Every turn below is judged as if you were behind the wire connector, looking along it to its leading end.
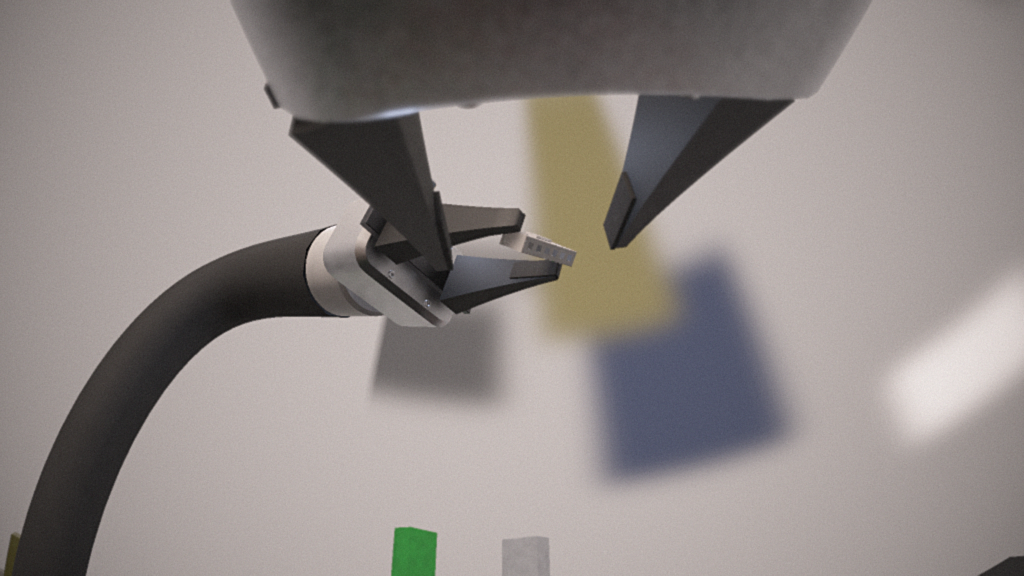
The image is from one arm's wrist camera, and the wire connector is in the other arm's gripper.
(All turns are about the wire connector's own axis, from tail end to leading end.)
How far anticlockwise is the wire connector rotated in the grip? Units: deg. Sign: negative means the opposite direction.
-25
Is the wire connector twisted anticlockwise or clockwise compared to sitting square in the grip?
Clockwise
